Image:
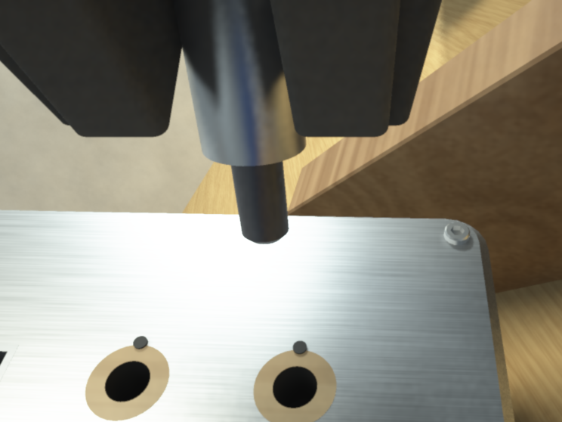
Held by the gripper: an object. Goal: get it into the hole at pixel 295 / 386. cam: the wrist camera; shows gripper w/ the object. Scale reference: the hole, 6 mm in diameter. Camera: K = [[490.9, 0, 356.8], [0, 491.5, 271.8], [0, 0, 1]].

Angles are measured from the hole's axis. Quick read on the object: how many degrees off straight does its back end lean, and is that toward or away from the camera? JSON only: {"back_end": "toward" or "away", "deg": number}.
{"back_end": "away", "deg": 17}
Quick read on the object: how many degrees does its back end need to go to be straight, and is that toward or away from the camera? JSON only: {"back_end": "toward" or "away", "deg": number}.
{"back_end": "toward", "deg": 17}
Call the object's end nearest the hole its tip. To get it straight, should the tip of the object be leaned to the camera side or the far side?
Lean it 17° to the far side.
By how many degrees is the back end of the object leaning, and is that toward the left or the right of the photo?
6°, toward the right.
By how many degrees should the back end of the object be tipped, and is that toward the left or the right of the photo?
6°, toward the left.
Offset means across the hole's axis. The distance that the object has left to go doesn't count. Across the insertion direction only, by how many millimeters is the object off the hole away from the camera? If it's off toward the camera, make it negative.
+10.7 mm
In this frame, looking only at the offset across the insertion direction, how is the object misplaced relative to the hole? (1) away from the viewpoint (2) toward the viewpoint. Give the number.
1
